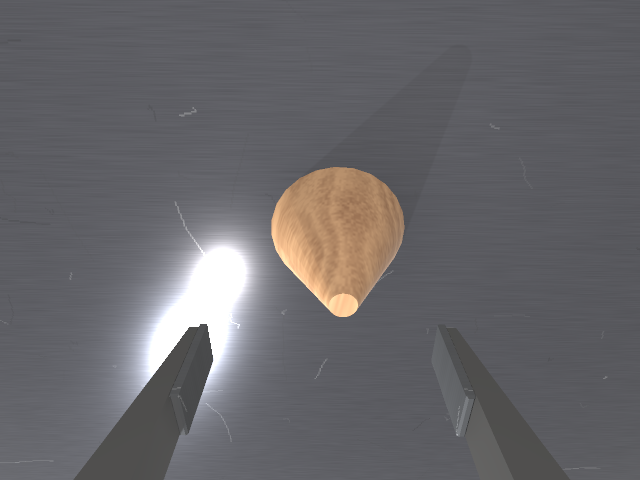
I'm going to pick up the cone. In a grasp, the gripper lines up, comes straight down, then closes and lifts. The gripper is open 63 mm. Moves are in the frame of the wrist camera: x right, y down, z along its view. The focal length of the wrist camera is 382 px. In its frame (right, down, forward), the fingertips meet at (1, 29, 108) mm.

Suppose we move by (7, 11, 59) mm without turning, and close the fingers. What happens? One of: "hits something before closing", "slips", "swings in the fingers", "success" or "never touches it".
never touches it

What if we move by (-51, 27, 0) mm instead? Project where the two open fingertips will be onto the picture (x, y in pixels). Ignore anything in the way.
(31, 436) and (253, 438)

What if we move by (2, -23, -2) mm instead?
(216, 262) and (443, 263)
